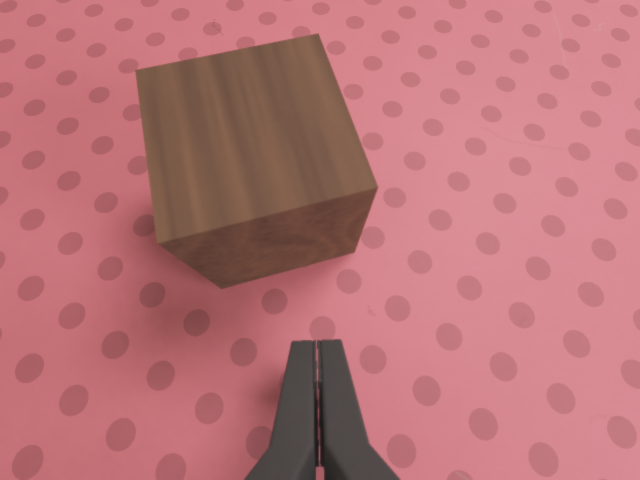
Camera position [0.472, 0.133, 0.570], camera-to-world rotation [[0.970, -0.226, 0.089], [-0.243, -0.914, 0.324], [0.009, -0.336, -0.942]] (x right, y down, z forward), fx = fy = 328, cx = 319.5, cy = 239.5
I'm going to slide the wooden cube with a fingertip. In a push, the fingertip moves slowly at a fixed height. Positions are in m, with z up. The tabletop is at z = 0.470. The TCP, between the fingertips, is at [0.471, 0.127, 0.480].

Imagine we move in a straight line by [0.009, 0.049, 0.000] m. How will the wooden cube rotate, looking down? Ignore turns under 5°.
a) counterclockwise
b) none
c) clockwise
a

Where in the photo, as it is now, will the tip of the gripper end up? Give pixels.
[307, 201]

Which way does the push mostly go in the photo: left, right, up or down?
up

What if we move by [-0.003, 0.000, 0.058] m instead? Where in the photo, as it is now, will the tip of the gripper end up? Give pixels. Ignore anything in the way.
[287, 433]

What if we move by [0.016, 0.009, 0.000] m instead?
[367, 327]
